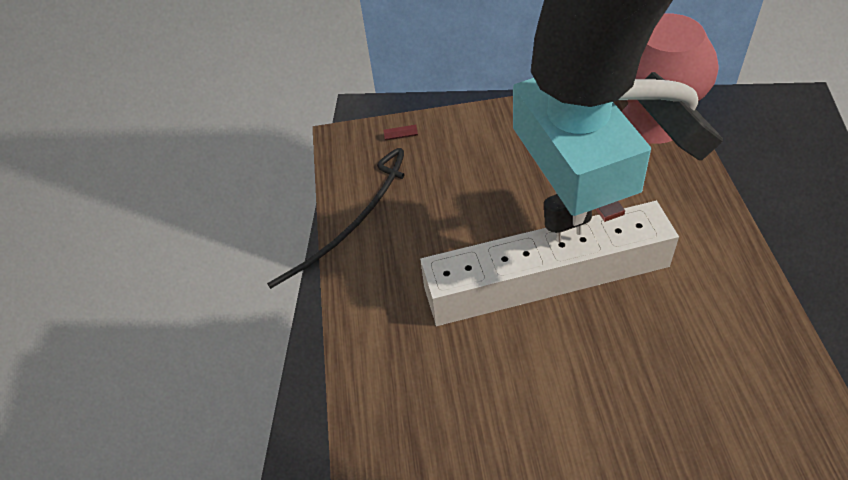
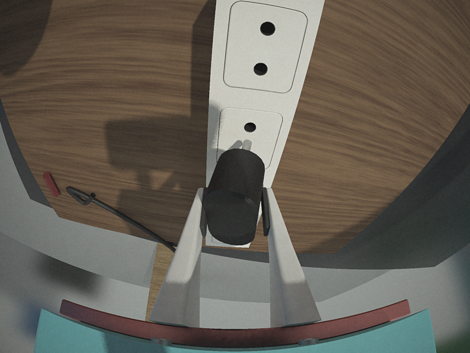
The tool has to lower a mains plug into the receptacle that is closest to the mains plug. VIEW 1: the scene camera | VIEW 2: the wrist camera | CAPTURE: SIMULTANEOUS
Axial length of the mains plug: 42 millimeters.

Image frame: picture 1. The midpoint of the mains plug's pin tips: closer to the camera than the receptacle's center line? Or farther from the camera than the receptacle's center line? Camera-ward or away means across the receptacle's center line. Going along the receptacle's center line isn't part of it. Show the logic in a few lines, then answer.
Picture 1: leading end at [569, 237], receptacle at [572, 242]
Picture 2: leading end at [247, 156], receptacle at [247, 141]
Let g be the gap along the axis, d the offset away from picture 1's camera, and s the offset to the right in picture 1
s ≈ -3.4 mm
In picture 1 it looks 3.6 mm out along the axis: 0.63 g + 0.78 d = 3.6
In picture 2 it looks 7.7 mm out along the axis: 0.6 g - 0.49 d - 0.63 s = 7.7
Solving: g = 7.9 mm, d = -1.7 mm
Answer: closer

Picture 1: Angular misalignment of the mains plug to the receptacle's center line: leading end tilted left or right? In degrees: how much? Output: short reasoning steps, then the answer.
Leading end at [569, 237]
20 mm back along its center line: [568, 219]
If it were straight, that would be at [570, 222]
The difference has a component of 2.9 px left
At about 1.23 px/mm, that's 2.9 / 1.23 = 2.4 mm
Its tail end leans asin(2.4 / 20) = 7° that way, so its leading end points right
Answer: right, 7°

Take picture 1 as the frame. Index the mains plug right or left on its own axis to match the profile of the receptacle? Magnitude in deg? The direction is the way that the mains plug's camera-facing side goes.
left, 6°

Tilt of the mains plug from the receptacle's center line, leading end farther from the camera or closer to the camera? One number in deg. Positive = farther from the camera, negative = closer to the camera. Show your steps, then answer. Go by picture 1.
If it were straight, the mains plug would be seen about 39° from end-on
It's seen about 49° from end-on
Its tail end leans 49 - 39 = 10° farther from the camera, so its leading end points closer to the camera
Answer: -10

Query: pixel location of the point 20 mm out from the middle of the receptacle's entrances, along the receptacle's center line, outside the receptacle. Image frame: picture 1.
[574, 227]

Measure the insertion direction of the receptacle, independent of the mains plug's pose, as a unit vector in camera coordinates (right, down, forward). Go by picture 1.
[0.08, 0.62, 0.78]

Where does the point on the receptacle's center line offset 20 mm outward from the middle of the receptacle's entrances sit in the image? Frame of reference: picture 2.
[249, 167]

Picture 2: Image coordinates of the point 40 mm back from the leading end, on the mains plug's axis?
[231, 220]

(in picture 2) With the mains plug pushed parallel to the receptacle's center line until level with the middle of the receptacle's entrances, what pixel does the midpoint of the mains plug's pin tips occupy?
[246, 147]

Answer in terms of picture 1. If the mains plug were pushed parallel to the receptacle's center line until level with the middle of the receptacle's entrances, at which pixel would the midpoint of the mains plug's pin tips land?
[568, 243]

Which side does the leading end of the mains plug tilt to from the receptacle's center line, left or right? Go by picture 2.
right

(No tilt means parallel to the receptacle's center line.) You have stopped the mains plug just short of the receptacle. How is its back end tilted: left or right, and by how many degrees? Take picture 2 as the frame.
Left, 11°
